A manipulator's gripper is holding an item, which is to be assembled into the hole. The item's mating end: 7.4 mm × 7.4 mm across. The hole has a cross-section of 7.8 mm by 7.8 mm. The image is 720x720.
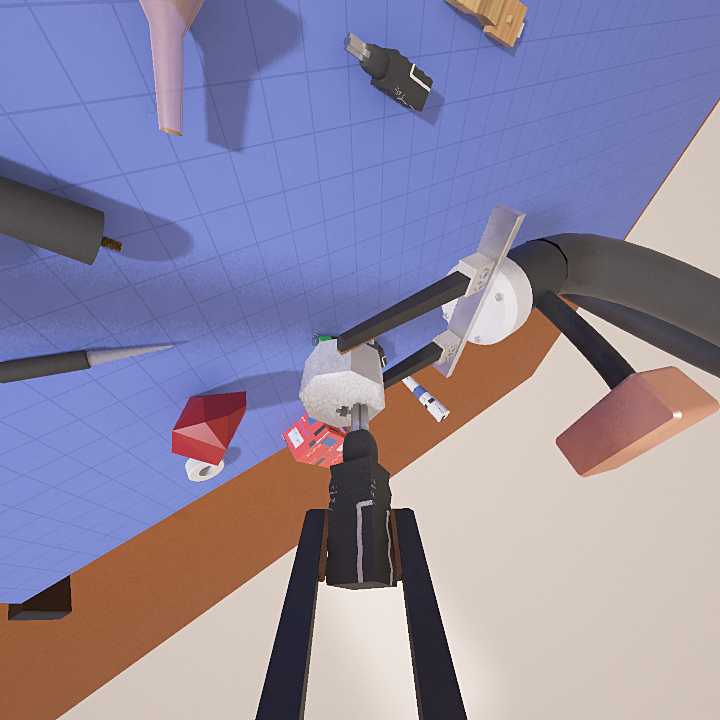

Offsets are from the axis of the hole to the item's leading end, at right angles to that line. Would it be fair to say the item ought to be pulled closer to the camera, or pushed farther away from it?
pushed
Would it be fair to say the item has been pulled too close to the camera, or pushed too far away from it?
pulled
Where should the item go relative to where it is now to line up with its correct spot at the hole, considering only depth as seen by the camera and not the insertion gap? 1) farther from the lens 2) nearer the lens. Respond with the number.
1
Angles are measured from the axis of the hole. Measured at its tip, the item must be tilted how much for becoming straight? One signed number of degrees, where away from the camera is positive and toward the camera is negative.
+6°
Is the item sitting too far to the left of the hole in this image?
No
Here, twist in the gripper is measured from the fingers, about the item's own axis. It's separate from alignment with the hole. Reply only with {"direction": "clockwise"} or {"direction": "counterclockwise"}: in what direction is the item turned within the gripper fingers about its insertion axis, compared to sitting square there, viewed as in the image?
{"direction": "counterclockwise"}
